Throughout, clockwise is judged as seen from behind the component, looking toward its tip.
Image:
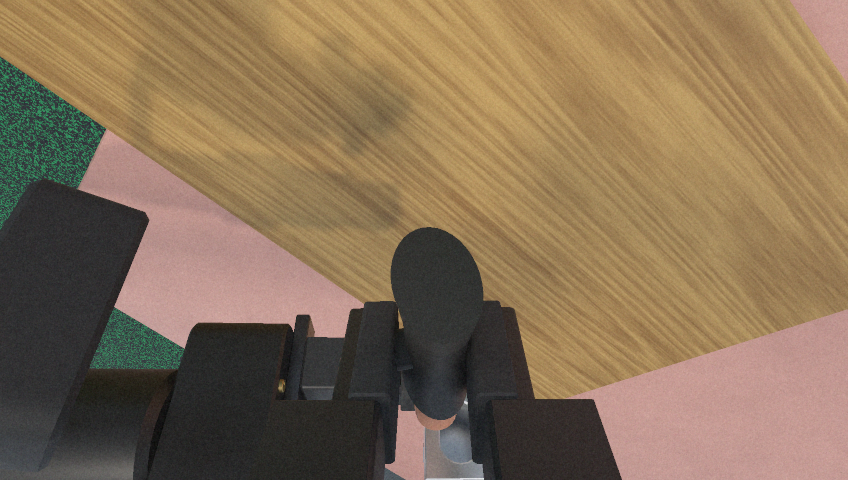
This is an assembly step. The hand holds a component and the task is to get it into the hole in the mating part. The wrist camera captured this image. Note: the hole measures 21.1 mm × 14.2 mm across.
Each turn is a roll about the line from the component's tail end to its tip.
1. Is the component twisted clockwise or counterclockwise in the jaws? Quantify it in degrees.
12° counterclockwise

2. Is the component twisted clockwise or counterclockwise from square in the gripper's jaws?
counterclockwise
